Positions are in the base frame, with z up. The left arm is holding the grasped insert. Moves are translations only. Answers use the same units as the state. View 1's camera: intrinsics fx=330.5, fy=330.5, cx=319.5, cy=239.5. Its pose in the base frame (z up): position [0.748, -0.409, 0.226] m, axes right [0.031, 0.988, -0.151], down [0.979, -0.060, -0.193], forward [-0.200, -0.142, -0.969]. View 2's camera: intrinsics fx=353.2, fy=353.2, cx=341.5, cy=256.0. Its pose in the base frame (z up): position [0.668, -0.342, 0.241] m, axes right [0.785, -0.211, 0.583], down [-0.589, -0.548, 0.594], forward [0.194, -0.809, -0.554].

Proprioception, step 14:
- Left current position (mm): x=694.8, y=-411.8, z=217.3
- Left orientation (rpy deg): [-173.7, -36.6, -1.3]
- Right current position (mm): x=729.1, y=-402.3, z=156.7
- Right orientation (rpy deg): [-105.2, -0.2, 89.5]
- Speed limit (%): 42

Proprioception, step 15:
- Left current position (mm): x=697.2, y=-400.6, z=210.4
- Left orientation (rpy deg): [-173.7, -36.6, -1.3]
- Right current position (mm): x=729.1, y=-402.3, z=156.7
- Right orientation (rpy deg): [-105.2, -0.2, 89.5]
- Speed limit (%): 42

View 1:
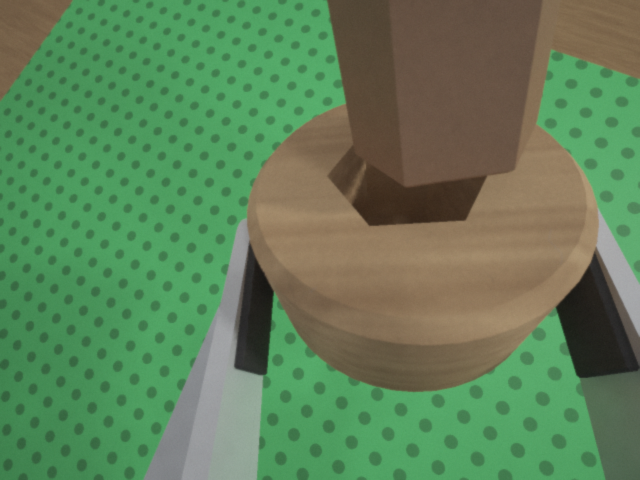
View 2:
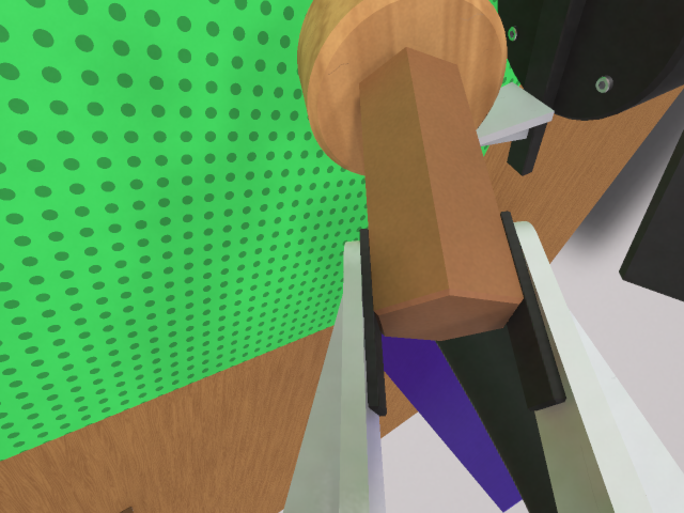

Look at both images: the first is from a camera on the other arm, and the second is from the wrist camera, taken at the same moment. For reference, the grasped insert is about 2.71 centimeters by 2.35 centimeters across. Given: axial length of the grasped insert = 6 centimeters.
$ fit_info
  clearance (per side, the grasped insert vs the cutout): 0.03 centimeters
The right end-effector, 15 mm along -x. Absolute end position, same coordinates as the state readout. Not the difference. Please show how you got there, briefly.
Now at x=729.1, y=-402.3, z=156.7
Move by x=-15.0, y=0.0, z=0.0
x: 729.1 - 15.0 = 714.1
y: -402.3 + 0.0 = -402.3
z: 156.7 + 0.0 = 156.7
So: x=714.1, y=-402.3, z=156.7
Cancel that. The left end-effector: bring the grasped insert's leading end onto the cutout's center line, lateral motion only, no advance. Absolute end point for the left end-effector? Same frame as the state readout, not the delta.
x=697.5, y=-405.5, z=210.6
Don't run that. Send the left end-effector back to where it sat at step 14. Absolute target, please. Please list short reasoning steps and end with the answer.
Now at x=697.2, y=-400.6, z=210.4
Move by x=-2.4, y=-11.2, z=6.9
x: 697.2 - 2.4 = 694.8
y: -400.6 - 11.2 = -411.8
z: 210.4 + 6.9 = 217.3
So: x=694.8, y=-411.8, z=217.3
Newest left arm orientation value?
[-173.7, -36.6, -1.3]
